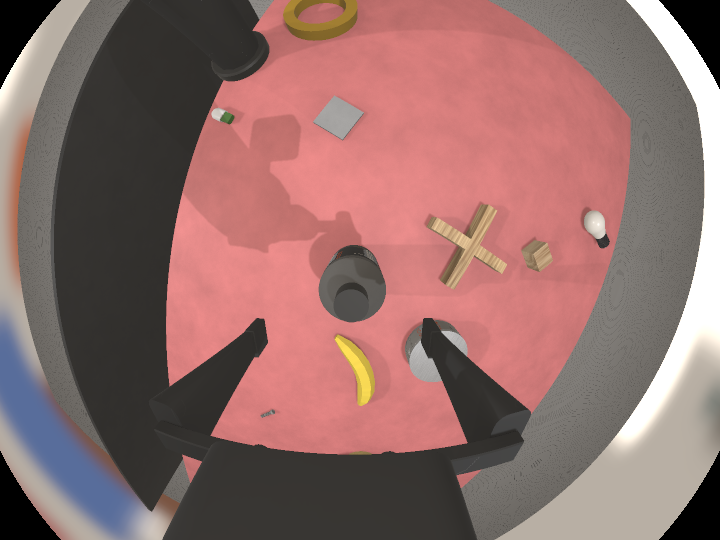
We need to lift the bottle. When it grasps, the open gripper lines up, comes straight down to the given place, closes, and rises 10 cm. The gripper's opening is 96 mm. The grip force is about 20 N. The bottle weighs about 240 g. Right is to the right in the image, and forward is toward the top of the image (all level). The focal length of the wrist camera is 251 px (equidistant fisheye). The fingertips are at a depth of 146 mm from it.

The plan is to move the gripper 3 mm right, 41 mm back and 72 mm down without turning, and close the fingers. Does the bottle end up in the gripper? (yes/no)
no

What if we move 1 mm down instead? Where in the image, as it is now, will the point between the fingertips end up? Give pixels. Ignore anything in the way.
(343, 332)

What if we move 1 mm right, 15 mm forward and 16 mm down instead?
(345, 300)

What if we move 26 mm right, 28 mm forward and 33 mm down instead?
(381, 274)

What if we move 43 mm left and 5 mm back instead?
(274, 337)
